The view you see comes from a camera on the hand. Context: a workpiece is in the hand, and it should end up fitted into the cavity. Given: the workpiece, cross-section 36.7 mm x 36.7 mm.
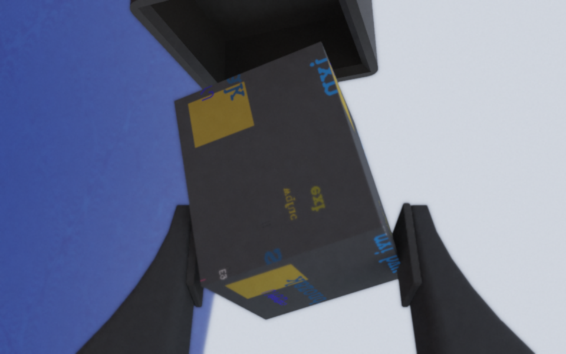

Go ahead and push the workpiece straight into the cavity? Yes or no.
No. Swing the workpiece's rear end 11.1 degrees to the left and 7.8 degrees further from the camera, pivoting on its leading end. Move the workpiece 5.5 mm nearer to the camera. Then push it straight in.
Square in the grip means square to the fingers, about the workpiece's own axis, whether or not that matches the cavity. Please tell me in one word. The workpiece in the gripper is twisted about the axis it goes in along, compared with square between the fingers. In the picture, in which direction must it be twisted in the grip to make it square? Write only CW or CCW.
CW
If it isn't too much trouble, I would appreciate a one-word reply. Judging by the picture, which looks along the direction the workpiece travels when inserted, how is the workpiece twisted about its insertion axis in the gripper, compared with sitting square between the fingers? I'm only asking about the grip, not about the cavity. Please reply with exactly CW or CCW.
CCW
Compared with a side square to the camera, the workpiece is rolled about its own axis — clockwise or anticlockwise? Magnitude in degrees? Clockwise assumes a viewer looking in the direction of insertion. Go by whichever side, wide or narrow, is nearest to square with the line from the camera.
anticlockwise, 11.5 degrees
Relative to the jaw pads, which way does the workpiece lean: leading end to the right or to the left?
left
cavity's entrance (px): [265, 43]
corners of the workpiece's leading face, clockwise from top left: [173, 100], [321, 41], [354, 122], [234, 166]
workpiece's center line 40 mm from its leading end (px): [308, 256]
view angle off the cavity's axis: 54.9 degrees
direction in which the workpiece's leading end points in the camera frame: [-0.21, -0.85, 0.48]
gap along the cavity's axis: 17.2 mm
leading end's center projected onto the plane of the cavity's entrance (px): [271, 55]
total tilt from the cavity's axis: 13.5 degrees
